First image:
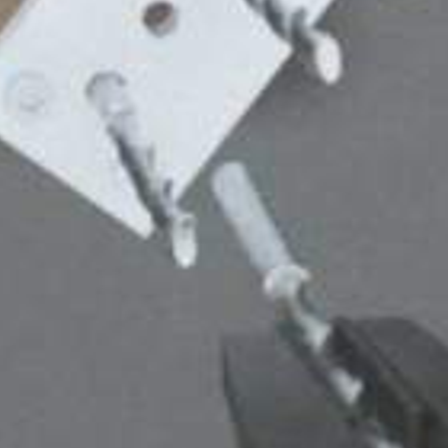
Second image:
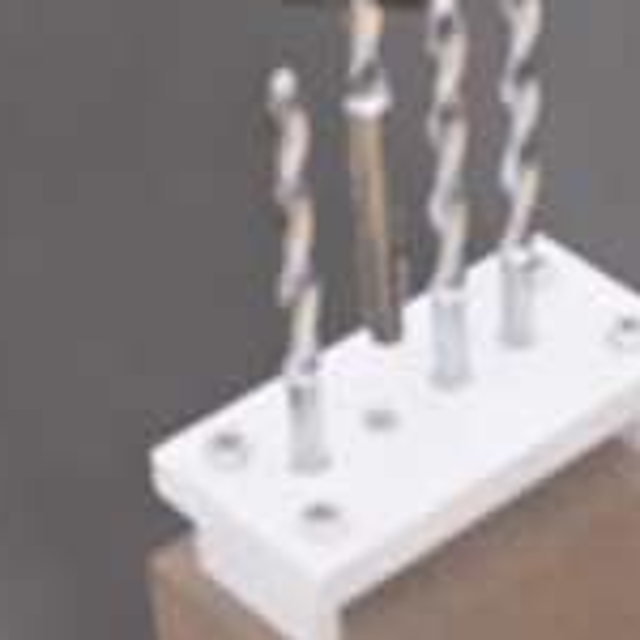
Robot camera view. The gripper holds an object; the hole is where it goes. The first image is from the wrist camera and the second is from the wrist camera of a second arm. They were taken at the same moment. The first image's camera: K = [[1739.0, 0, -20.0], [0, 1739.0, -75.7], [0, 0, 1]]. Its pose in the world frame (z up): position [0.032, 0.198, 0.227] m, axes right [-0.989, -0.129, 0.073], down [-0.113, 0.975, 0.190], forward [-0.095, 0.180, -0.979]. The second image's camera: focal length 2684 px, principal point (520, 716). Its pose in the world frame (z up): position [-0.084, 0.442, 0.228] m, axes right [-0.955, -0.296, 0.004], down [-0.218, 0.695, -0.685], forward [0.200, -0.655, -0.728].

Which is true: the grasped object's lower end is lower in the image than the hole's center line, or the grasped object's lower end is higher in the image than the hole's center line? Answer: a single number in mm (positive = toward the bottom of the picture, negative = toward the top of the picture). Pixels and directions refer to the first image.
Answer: 11.5
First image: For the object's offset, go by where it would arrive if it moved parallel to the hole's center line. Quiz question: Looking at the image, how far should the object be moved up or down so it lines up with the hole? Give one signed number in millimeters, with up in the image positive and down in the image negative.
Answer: +11.5 mm
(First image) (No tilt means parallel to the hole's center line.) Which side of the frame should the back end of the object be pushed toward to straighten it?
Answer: Right
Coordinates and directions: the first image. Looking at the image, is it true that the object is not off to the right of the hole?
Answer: No
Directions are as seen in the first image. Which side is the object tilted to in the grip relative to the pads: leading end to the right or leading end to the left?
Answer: right
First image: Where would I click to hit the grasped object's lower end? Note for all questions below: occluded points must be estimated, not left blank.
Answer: (231, 180)
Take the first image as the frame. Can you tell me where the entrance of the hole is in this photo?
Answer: (160, 19)
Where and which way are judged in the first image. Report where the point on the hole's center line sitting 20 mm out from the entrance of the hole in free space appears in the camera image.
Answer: (196, 69)
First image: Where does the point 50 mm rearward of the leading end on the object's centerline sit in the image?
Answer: (354, 411)
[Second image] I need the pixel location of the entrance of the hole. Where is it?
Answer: (381, 418)
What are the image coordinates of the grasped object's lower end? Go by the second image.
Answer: (388, 338)
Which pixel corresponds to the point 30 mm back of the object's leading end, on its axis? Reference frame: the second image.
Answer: (364, 70)
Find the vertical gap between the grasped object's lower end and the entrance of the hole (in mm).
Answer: 20.2 mm
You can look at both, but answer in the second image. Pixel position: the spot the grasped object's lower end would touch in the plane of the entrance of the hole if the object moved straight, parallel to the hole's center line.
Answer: (394, 494)
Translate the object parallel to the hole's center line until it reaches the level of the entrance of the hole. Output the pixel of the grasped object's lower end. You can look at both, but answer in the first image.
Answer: (192, 119)
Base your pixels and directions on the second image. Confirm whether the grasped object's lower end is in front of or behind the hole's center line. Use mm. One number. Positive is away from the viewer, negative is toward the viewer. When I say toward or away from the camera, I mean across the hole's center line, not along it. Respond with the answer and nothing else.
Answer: -12.0
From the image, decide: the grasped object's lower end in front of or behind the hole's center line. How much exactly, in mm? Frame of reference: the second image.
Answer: in front, 12.0 mm
